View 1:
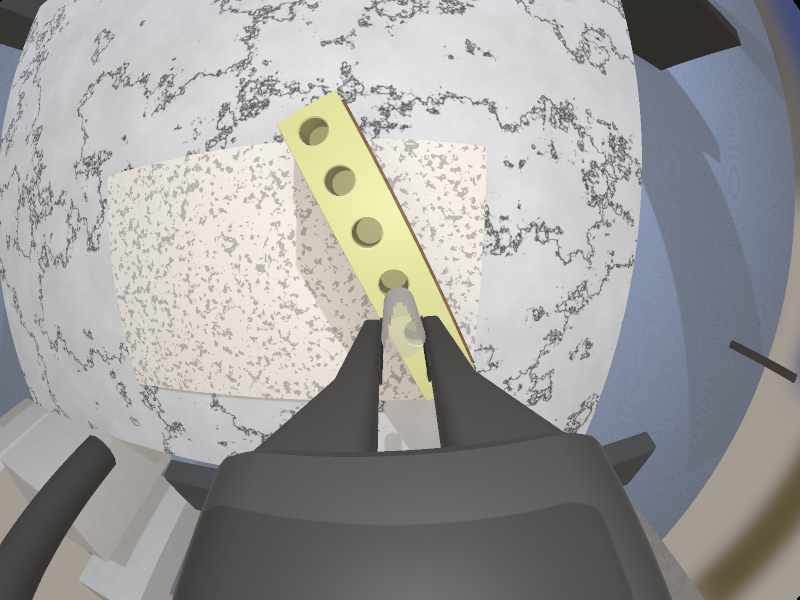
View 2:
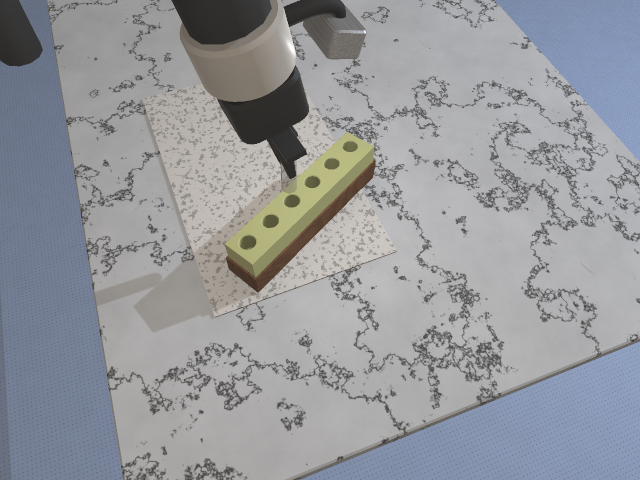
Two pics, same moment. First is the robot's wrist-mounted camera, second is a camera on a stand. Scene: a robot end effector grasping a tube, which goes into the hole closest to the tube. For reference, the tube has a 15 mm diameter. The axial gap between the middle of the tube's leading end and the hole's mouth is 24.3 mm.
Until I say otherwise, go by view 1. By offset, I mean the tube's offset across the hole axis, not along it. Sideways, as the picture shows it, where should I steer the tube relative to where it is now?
Further left
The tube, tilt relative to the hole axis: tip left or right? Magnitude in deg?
Left, 1 degree
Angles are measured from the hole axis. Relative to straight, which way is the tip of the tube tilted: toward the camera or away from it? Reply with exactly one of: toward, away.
away
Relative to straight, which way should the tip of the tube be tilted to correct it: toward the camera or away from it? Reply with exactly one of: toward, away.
toward
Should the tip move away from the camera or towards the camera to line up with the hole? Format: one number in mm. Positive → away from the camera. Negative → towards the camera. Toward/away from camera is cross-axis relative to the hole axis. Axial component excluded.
-1.9
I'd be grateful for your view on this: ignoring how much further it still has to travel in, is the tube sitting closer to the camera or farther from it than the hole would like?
farther
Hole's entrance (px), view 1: [393, 285]
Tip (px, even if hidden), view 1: [399, 301]
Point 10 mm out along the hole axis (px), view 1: [393, 290]
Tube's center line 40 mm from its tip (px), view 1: [402, 328]
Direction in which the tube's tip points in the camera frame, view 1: [-0.02, -0.25, 0.97]
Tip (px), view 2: [289, 188]
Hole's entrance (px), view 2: [291, 200]
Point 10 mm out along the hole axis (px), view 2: [290, 194]
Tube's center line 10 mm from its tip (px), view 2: [289, 181]
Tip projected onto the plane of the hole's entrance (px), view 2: [291, 203]
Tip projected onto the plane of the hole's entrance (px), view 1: [398, 288]
